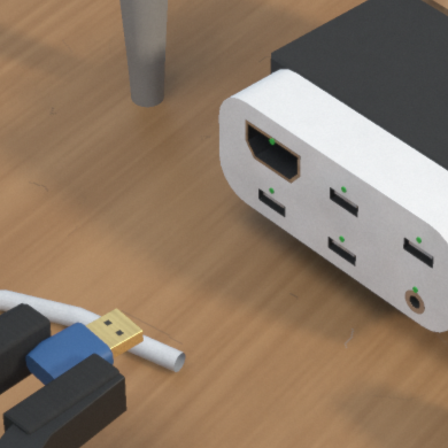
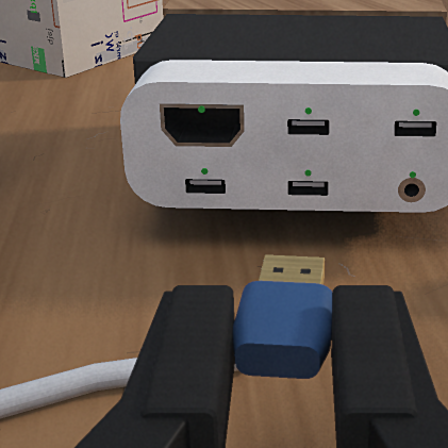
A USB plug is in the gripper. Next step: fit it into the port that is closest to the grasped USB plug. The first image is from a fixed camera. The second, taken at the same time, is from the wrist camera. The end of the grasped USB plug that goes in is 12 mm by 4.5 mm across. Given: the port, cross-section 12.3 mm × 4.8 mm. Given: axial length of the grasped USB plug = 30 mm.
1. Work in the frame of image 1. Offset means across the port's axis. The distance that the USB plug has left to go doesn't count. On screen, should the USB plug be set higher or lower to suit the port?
lower
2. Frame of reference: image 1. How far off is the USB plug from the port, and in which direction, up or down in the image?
2.4 mm up
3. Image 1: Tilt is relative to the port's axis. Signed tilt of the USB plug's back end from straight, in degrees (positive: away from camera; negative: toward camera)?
+2°
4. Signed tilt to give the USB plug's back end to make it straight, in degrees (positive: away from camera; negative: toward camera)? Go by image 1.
-2°
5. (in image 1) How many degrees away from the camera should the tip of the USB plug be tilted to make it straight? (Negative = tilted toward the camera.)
2°
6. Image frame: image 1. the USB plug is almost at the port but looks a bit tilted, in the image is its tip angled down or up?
its tip is angled down.
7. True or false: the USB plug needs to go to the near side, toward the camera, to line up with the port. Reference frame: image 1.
False
